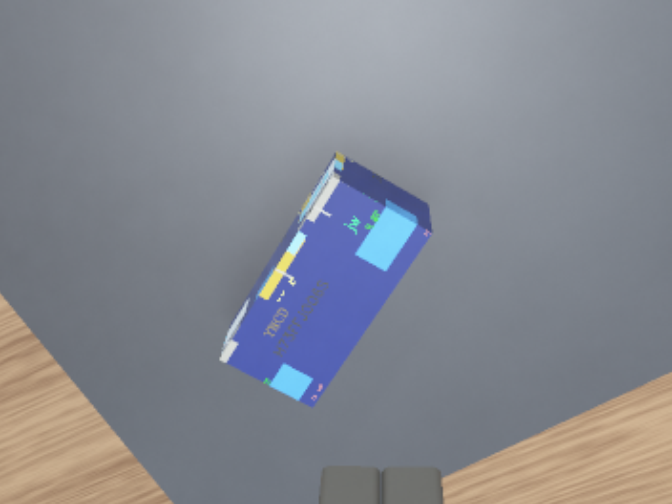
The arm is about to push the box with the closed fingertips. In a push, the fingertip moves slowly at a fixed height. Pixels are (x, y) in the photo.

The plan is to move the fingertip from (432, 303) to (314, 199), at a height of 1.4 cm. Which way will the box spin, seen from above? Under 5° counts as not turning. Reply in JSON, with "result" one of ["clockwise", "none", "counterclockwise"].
{"result": "counterclockwise"}
